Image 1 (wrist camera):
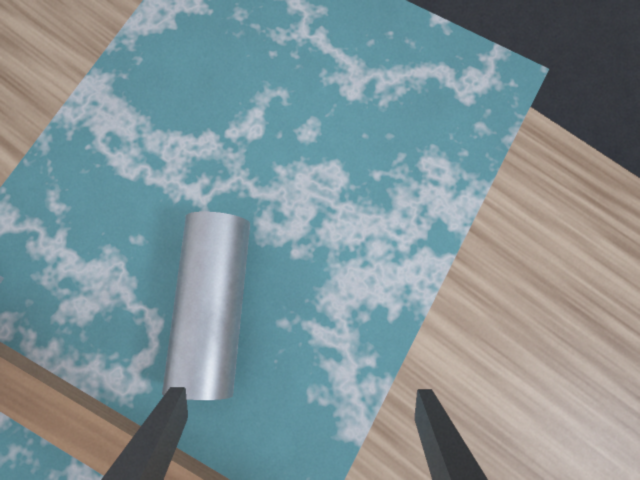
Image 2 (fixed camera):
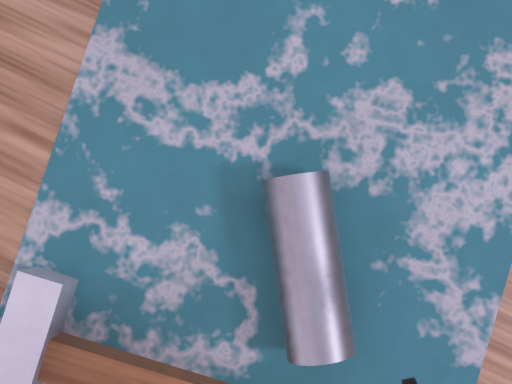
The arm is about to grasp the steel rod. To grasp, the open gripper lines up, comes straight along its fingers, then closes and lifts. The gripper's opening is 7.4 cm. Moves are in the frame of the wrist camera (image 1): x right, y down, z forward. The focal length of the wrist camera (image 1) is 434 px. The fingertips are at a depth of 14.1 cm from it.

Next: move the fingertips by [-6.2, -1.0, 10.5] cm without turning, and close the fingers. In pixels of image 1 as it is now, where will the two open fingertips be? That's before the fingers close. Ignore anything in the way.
[133, 315] and [265, 316]

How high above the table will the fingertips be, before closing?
2.1 cm

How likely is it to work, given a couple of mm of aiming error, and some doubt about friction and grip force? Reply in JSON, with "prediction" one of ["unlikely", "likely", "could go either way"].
{"prediction": "could go either way"}
